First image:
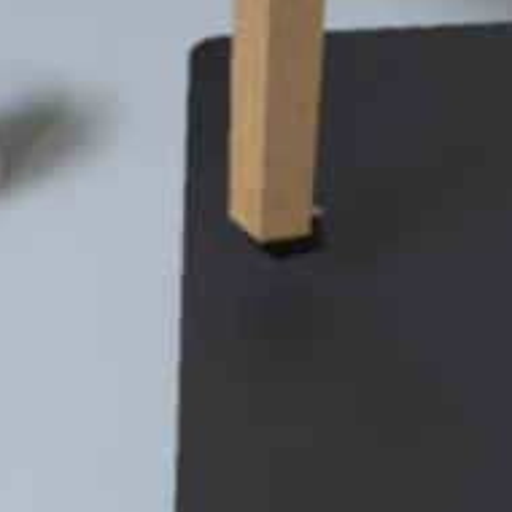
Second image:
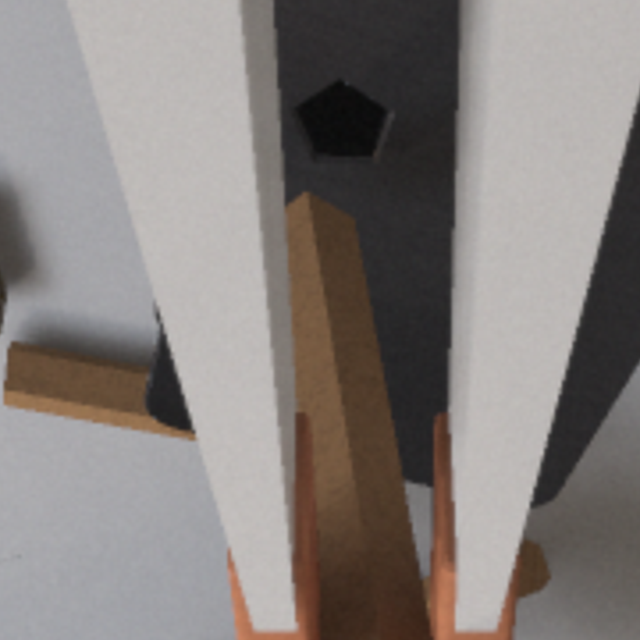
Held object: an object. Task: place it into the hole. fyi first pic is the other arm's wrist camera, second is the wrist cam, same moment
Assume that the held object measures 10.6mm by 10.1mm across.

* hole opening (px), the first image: [287, 230]
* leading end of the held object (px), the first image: [273, 217]
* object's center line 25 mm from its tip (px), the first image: [281, 38]
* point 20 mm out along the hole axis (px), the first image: [279, 119]
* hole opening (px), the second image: [342, 126]
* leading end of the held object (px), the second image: [309, 233]
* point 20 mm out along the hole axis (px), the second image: [336, 250]
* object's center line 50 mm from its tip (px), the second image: [359, 538]
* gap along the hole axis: 10.2 mm
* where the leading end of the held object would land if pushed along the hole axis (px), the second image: [313, 172]
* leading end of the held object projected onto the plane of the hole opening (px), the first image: [277, 271]

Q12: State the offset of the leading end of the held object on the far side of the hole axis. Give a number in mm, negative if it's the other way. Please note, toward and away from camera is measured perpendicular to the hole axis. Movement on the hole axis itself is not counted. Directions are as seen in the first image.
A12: -7.5

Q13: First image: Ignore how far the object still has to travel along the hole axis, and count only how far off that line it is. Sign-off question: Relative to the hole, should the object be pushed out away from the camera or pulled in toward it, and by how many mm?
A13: Out away from the camera, 7.5 mm

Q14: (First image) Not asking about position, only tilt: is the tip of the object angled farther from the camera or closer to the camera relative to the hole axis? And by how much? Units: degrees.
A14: closer, 9°

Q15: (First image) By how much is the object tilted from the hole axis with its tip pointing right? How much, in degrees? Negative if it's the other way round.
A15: -6

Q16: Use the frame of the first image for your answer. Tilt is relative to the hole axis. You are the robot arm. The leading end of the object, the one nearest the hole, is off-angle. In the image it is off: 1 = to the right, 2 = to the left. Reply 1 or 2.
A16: 2

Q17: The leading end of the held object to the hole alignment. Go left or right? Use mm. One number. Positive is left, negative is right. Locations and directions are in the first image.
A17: -1.8

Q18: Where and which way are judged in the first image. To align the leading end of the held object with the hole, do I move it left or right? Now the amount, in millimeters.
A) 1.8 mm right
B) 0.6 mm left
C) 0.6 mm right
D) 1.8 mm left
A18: A

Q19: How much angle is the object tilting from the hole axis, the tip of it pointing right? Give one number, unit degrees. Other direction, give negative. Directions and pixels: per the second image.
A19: -8
